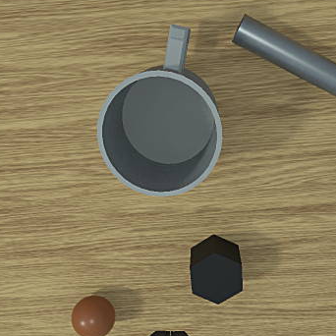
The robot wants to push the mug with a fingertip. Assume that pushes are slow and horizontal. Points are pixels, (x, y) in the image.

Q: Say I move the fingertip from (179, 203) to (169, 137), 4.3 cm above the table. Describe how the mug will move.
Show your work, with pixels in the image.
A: In the image, it goes mostly up.
The center of mass is at (166, 117).
The push's line passes through the center of mass.
Pushing up, through the center of mass, slides it with almost no turn.
Answer: It slides along with almost no turn.
